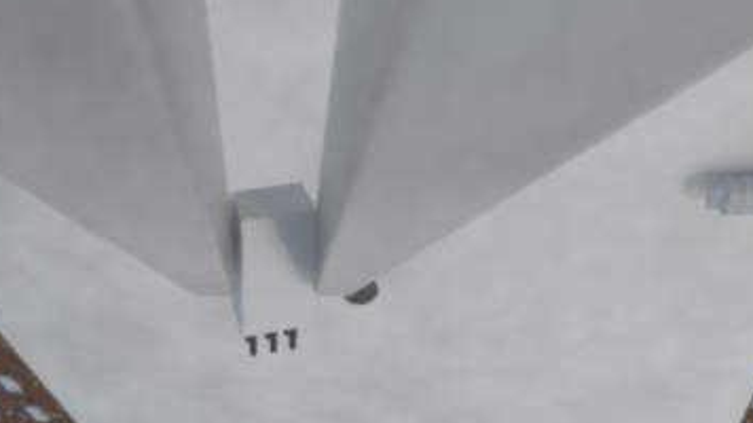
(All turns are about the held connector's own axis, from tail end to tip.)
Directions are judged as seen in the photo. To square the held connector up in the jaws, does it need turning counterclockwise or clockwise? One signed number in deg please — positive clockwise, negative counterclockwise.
+15
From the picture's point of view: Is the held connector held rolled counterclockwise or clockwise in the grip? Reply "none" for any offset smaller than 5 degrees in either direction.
counterclockwise
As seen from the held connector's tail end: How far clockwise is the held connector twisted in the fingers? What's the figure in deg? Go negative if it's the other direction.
-15
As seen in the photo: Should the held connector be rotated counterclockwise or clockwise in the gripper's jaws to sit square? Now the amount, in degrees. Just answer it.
15 degrees clockwise
